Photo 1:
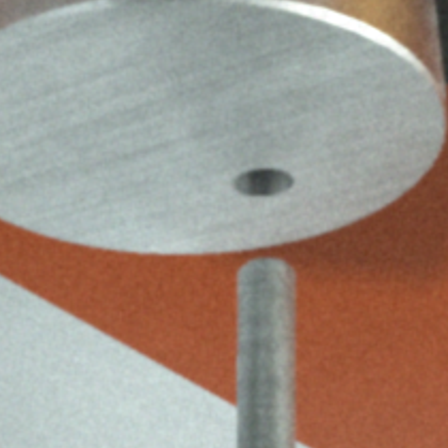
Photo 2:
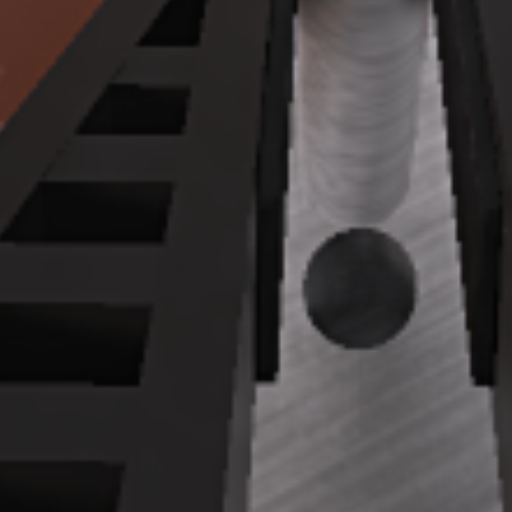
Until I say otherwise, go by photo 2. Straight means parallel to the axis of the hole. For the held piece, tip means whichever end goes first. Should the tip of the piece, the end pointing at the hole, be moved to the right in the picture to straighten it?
Yes
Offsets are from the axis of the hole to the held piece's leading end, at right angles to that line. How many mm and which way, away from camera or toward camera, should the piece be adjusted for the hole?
4.3 mm toward the camera.
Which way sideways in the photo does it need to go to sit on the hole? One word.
left
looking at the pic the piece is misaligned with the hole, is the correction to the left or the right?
to the left
